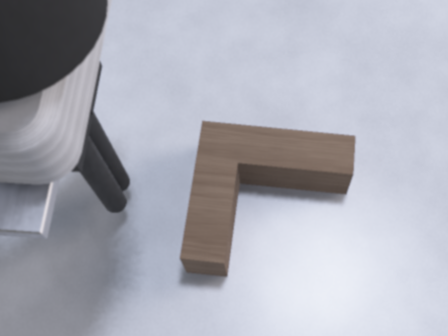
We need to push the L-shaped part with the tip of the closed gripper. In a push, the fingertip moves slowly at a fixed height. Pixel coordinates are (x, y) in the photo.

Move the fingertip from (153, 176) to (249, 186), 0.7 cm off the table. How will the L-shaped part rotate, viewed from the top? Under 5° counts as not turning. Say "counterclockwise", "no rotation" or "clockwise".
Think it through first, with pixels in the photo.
In the photo, it goes mostly right.
The center of mass is at (251, 181). Projected to the push's height, it's at (251, 186).
The push's line passes through the center of mass.
Pushing right, through the center of mass, slides it with almost no turn.
Answer: no rotation
